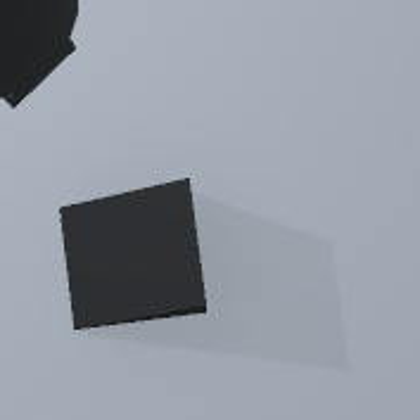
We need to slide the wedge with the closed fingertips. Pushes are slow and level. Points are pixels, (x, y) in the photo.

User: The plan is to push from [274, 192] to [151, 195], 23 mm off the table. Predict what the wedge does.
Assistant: It slides, and turns counterclockwise by about 25° (seen from above).
